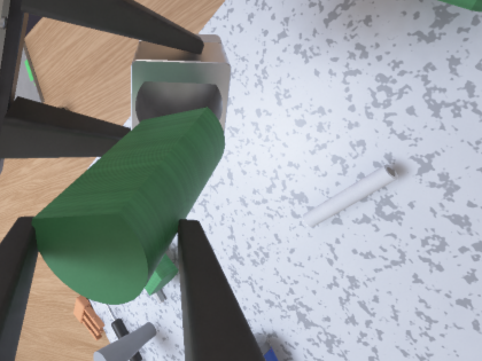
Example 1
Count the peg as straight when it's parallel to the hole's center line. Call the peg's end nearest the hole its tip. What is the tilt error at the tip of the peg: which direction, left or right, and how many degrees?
Right, 20.6°
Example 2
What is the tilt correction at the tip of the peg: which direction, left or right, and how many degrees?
Left, 20.6°
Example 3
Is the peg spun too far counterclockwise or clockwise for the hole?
Counterclockwise
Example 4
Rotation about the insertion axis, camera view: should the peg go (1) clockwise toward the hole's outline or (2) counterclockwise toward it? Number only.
1
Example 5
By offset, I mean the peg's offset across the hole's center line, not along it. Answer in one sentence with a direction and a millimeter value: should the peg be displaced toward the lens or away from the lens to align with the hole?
It should be displaced 3 mm toward the lens.
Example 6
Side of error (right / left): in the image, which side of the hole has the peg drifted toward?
Right
